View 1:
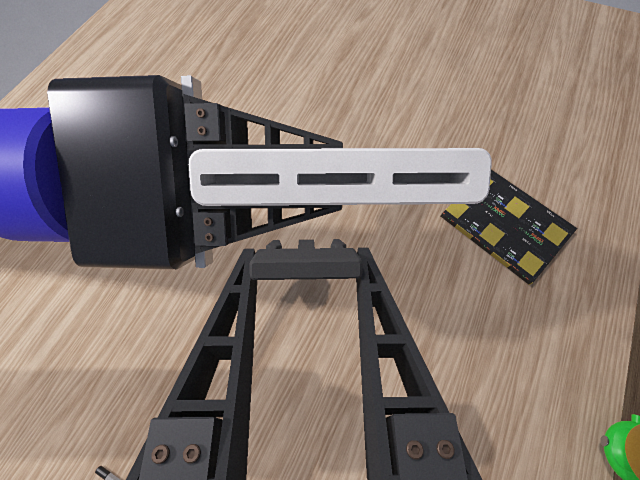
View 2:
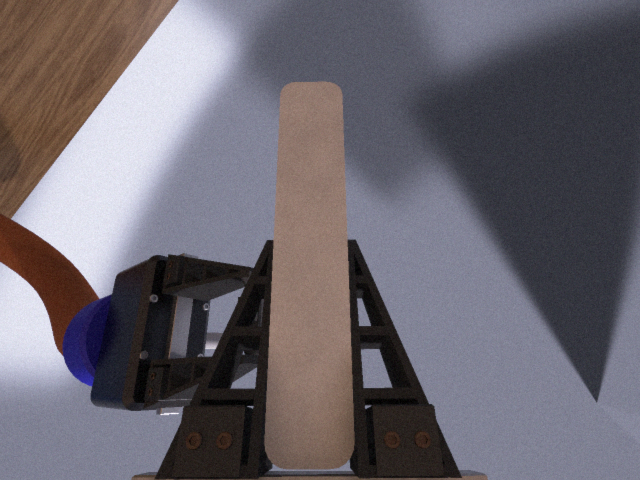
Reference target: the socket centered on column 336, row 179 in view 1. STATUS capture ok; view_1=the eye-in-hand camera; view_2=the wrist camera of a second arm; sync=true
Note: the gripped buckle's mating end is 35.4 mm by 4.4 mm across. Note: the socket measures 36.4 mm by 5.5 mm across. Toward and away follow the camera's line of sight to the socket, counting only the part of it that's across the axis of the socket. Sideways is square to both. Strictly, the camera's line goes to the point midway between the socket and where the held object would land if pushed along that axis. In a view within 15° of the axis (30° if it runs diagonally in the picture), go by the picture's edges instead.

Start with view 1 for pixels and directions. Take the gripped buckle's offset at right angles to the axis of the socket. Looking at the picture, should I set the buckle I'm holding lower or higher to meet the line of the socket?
higher
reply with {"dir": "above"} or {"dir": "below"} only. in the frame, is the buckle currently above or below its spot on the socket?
{"dir": "below"}
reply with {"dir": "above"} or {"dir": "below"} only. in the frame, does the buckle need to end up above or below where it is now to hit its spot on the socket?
{"dir": "above"}
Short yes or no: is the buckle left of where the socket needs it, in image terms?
Yes
